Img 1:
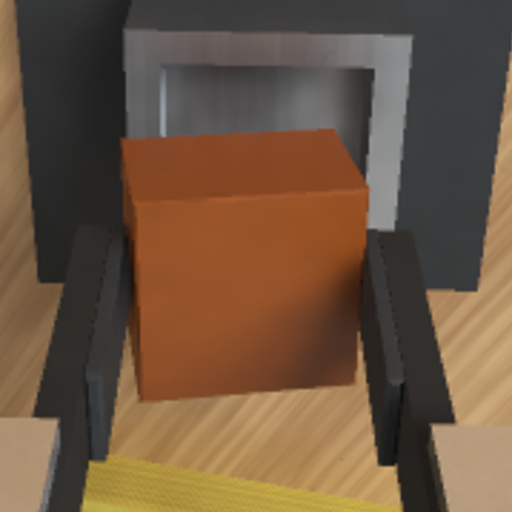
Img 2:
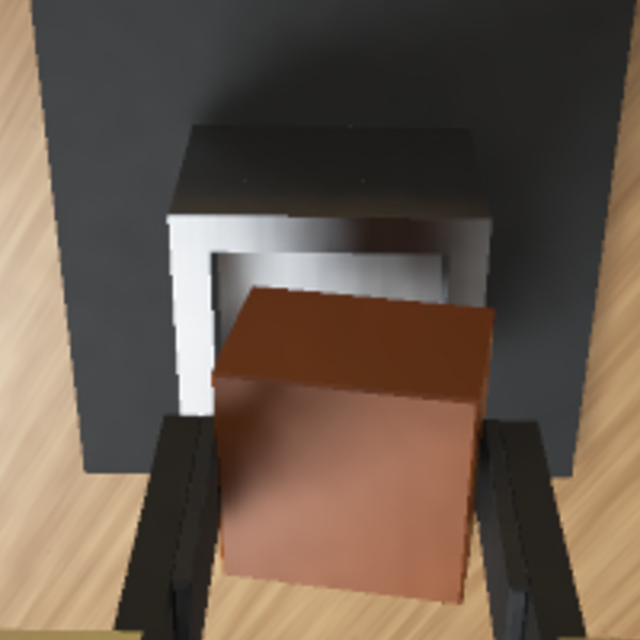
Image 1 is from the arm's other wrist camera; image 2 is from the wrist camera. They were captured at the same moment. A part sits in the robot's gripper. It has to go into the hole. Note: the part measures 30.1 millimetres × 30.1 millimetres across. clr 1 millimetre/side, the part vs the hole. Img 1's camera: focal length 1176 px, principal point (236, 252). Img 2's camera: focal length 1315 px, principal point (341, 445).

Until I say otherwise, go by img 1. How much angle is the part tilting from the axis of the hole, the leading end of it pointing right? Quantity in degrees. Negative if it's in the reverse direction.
-9.9
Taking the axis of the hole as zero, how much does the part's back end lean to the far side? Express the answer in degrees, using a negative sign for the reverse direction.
-2.1
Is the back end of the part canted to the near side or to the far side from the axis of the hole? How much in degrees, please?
2.1° to the near side
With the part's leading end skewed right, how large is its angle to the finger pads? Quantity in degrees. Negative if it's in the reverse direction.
-9.5
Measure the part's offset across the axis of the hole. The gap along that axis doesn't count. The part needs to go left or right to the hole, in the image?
Right
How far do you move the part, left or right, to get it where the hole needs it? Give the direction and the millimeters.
5 mm right
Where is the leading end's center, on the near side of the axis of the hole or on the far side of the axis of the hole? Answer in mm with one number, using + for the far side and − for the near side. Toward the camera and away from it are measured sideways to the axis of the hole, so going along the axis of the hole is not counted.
3
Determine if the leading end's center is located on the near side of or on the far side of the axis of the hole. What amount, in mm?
3 mm to the far side
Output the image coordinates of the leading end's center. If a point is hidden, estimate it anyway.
(227, 228)
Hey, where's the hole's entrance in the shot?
(264, 163)
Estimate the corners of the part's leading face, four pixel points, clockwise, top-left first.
(123, 140), (329, 130), (320, 307), (130, 320)
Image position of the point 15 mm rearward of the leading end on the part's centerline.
(243, 278)
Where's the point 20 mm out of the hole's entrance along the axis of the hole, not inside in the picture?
(265, 225)
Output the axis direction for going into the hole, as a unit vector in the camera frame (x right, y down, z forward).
[0.02, -0.51, 0.86]
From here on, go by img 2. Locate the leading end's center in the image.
(369, 397)
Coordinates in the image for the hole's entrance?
(328, 357)
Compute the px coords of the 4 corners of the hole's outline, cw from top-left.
(209, 251), (450, 254), (437, 454), (218, 451)
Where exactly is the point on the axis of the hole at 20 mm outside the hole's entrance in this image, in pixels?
(327, 435)
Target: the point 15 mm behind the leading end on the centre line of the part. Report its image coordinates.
(350, 465)
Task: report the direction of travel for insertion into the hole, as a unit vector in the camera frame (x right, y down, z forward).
[0.00, -0.55, 0.83]
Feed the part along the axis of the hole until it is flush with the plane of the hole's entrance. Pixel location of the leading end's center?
(367, 338)
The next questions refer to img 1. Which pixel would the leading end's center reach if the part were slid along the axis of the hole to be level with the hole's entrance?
(229, 180)
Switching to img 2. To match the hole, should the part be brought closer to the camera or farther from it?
Farther
